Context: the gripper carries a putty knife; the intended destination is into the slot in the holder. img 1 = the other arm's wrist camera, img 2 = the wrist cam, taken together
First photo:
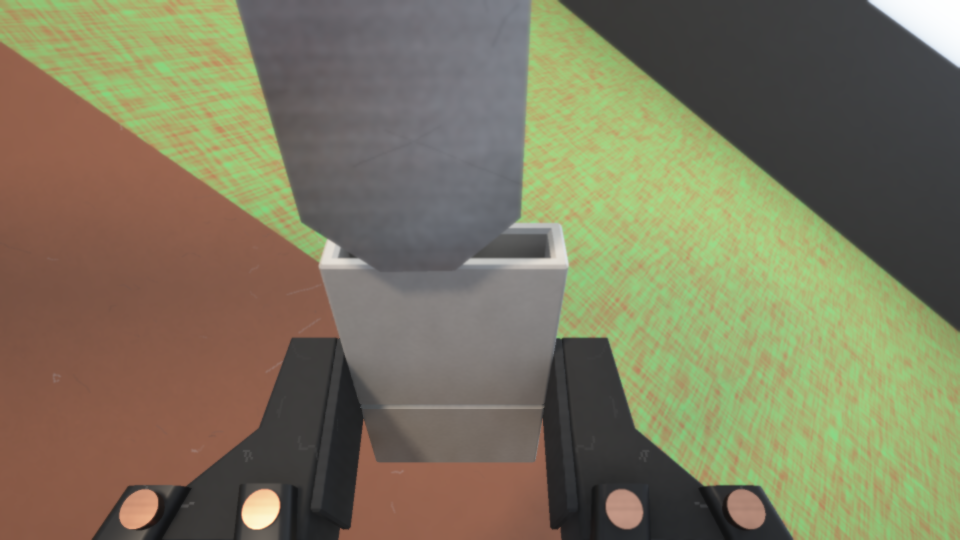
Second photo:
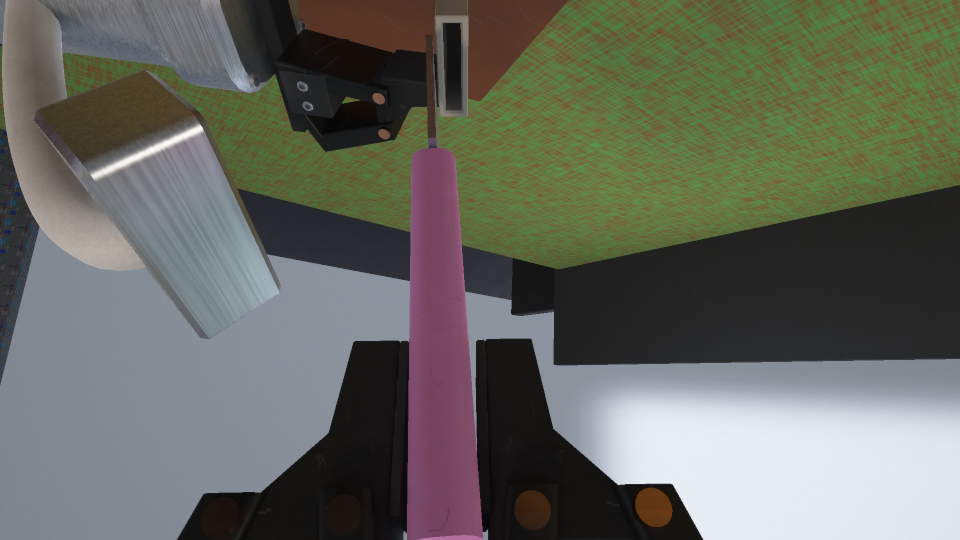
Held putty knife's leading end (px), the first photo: x=418, y=269
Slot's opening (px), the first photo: x=444, y=242
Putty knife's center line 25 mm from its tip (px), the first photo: x=393, y=62
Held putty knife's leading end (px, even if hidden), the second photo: x=431, y=63
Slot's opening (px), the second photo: x=452, y=70
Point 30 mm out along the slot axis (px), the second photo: x=451, y=133
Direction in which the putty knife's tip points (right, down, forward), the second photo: [-0.07, -0.77, 0.64]
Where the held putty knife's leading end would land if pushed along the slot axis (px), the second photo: x=431, y=61
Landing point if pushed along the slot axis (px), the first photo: x=418, y=274

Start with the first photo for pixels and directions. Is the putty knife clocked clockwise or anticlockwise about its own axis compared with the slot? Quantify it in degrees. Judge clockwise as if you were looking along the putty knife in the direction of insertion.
Anticlockwise, 1°

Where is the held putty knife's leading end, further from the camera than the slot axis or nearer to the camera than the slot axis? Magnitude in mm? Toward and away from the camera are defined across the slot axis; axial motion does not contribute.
Nearer, 5.6 mm

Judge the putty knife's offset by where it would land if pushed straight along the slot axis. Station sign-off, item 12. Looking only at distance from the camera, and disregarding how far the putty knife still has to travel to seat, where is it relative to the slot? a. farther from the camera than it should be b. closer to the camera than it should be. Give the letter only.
b

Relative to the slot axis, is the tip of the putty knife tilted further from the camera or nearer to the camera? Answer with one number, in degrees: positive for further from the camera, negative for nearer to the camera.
-3

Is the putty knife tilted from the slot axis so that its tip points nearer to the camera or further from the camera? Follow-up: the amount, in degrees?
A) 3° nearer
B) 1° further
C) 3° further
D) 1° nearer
A
